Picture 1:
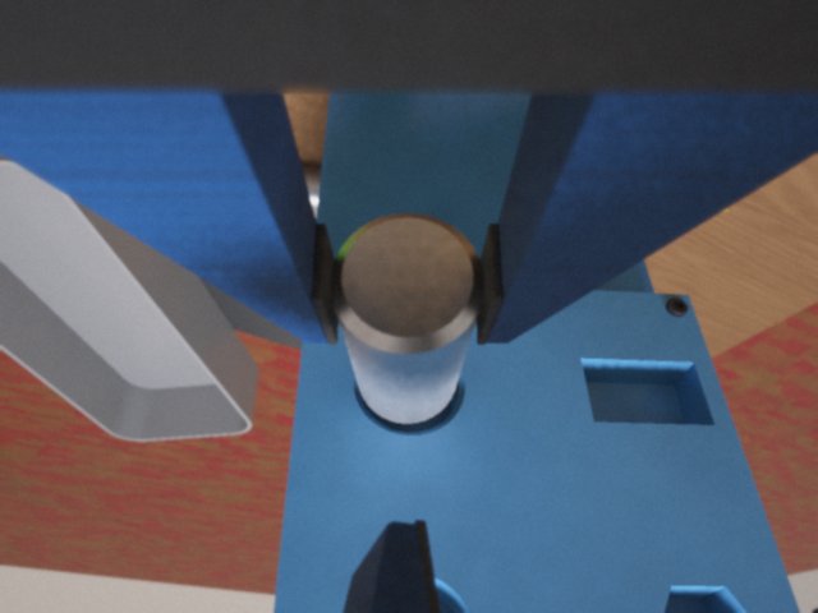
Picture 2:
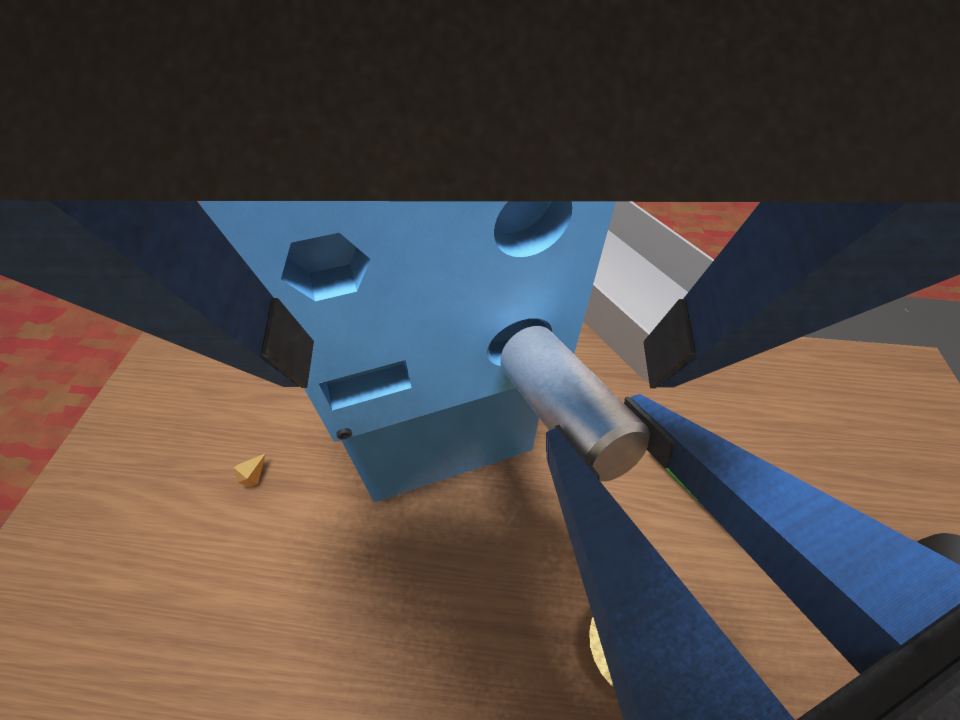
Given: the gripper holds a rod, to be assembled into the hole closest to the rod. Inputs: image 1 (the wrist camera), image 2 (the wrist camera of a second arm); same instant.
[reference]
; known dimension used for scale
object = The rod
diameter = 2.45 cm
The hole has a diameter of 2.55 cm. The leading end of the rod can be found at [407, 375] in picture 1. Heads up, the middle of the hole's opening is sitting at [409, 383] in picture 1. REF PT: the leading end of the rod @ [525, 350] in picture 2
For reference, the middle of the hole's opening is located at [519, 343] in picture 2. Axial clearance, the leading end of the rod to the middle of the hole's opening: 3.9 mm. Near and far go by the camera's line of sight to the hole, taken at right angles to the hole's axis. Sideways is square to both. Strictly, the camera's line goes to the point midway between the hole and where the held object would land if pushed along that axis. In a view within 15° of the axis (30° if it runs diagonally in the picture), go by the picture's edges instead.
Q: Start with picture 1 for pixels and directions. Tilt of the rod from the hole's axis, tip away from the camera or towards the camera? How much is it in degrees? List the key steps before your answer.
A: Tip at [407, 375]
50 mm back along its center line: [407, 300]
If it were straight, that would be at [430, 239]
The difference has a component of 57.3 px towards the camera
At about 4.32 px/mm, that's 57.3 / 4.32 = 13.3 mm
Its rear end leans asin(13.3 / 50) = 15° that way, so its tip points away from the camera
Answer: away, 15 deg
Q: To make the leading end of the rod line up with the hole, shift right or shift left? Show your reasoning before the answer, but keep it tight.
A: Tip at [407, 375], hole at [409, 383]
Gap along the axis ≈ 3.9 mm
Pushed straight in, it lands at [406, 383]
Its miss has a component of 3.6 px left
Scale that way ≈ 3.95 px/mm
Offset = 3.6 / 3.95 = 0.9 mm
Answer: right
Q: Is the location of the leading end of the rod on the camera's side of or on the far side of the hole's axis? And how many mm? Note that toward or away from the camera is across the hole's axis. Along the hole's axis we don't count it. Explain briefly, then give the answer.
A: Picture 1: tip at [407, 375], hole at [409, 383]
Picture 2: tip at [525, 350], hole at [519, 343]
Let g be the gap along the axis, d the offset away from picture 1's camera, and s the offset to the right in picture 1
s ≈ -0.9 mm
In picture 1 it looks 1.8 mm out along the axis: 0.49 g + 0.87 d + 0.01 s = 1.8
In picture 2 it looks 3.4 mm out along the axis: 0.83 g + 0.49 d - 0.28 s = 3.4
Solving: g = 3.8 mm, d = -0.1 mm
Answer: camera's side, 0.1 mm
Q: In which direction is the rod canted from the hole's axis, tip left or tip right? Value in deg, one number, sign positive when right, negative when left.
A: 2
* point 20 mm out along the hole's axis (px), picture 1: [417, 340]
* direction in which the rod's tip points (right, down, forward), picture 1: [0.00, 0.36, 0.93]
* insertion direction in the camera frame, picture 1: [-0.09, 0.59, 0.80]
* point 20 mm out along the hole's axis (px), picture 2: [540, 382]
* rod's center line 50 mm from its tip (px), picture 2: [599, 433]
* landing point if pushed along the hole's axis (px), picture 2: [522, 342]
